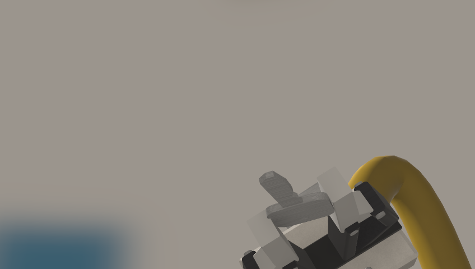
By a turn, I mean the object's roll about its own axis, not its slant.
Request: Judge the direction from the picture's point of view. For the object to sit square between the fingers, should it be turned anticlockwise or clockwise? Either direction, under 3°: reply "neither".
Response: Anticlockwise

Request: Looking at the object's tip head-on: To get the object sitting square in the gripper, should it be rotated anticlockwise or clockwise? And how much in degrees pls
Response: Anticlockwise, 18.0°

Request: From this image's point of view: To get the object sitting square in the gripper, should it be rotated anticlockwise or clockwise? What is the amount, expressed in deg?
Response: Anticlockwise, 18.0°

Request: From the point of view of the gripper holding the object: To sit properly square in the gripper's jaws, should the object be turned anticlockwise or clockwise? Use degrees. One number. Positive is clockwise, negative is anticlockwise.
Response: 18.0
